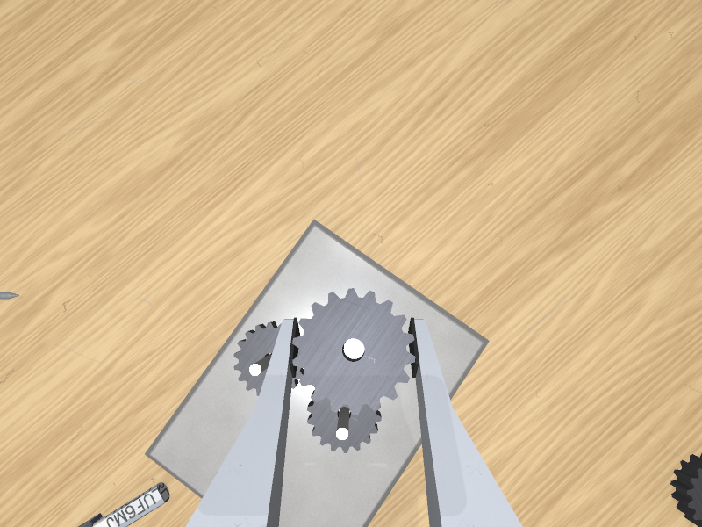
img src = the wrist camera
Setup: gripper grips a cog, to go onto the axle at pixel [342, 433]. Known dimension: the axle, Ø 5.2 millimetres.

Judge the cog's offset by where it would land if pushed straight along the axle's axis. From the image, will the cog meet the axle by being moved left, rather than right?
Yes
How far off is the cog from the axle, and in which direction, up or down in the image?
40 mm up
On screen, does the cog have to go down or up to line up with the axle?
Down
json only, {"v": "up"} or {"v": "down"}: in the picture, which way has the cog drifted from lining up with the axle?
{"v": "up"}
